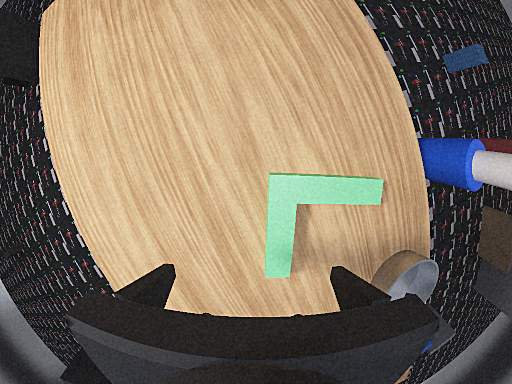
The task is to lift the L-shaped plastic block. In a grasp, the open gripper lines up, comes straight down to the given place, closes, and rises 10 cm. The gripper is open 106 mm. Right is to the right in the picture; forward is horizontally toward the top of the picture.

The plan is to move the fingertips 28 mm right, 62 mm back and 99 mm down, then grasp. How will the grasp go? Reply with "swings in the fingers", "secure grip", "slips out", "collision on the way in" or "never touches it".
secure grip

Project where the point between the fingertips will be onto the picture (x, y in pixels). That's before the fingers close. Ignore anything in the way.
(277, 270)

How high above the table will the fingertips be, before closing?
8 mm

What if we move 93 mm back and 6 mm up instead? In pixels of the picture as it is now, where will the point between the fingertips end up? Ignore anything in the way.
(253, 358)

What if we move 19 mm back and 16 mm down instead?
(253, 283)

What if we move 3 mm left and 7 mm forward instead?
(248, 266)

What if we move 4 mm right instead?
(259, 275)

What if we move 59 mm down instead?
(253, 238)

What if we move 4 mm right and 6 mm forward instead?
(258, 267)

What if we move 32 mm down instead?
(253, 252)

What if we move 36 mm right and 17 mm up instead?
(313, 289)
